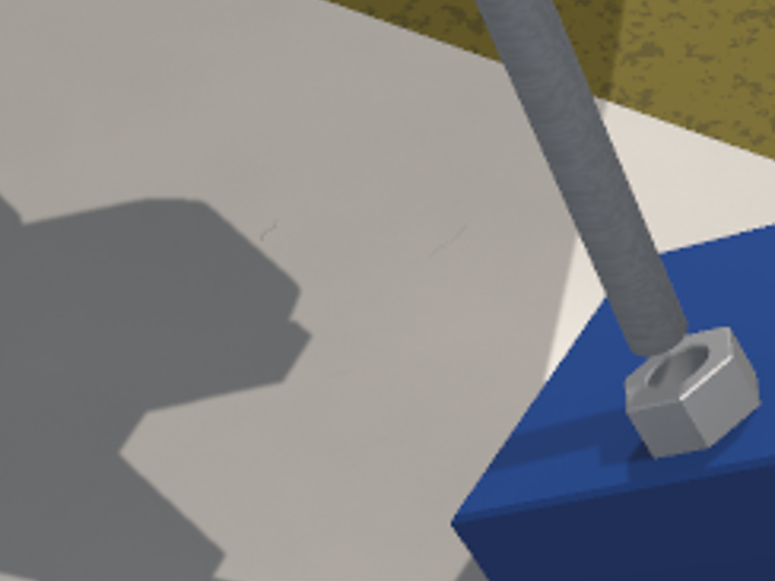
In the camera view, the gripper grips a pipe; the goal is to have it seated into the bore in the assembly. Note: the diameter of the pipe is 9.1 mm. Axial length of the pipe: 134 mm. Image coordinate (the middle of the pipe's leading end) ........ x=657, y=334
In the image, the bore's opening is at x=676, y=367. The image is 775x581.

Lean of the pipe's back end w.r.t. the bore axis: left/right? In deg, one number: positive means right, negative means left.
6
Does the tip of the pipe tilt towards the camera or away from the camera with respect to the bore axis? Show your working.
If it were straight, the pipe would be seen about 67° from end-on
It's seen about 52° from end-on
Its back end leans 67 - 52 = 15° towards the camera, so its tip points away from the camera
So: Away
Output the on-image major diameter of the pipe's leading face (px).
63 px
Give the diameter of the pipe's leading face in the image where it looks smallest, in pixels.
40 px
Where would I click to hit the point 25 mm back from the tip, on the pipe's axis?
x=600, y=200
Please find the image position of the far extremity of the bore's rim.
x=669, y=355
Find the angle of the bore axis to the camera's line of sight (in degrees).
66°
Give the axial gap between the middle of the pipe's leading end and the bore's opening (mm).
5.3 mm
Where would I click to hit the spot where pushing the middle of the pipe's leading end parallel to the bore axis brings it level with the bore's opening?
x=675, y=363
